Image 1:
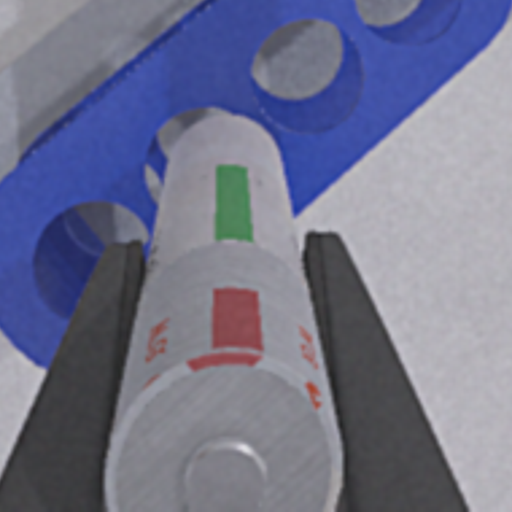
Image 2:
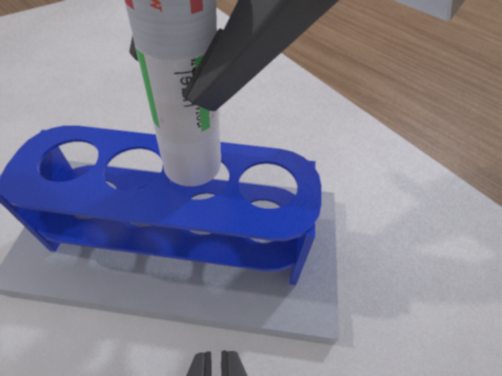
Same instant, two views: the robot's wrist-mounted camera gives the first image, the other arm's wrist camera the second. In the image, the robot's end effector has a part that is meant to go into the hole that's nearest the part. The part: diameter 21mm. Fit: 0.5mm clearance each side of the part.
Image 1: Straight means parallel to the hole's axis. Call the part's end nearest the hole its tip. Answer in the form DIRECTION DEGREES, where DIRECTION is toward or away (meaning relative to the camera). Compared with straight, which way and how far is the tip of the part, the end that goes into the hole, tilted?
toward 2
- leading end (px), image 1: (224, 171)
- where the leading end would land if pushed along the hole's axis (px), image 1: (224, 166)
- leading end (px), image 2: (192, 164)
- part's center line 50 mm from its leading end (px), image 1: (225, 337)
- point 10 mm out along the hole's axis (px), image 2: (197, 157)
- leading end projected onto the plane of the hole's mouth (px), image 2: (193, 169)
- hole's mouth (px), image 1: (203, 167)
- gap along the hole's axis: 3 mm
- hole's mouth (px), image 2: (199, 175)
